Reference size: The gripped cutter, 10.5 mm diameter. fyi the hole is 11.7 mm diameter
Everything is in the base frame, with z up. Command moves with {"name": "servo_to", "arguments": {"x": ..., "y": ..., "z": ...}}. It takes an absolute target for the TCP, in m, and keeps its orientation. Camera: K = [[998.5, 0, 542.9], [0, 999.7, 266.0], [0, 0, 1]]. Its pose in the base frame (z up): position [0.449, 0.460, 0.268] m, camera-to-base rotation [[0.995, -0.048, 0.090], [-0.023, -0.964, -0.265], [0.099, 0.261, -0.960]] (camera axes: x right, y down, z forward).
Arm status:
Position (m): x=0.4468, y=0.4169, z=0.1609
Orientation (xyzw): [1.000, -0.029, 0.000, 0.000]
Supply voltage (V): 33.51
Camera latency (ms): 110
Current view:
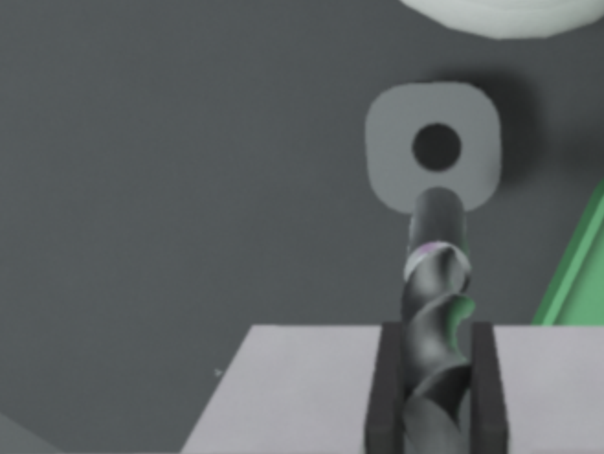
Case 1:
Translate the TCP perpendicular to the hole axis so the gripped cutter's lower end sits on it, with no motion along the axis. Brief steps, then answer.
Now at x=0.4468, y=0.4169, z=0.1609
Move by x=0.0001, y=0.0073, z=0.0000
x: 0.4468 + 0.0001 = 0.4469
y: 0.4169 + 0.0073 = 0.4242
z: 0.1609 + 0.0000 = 0.1609
Answer: {"name": "servo_to", "arguments": {"x": 0.4469, "y": 0.4242, "z": 0.1609}}

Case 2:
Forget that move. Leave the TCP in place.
{"name": "servo_to", "arguments": {"x": 0.4468, "y": 0.4169, "z": 0.1609}}
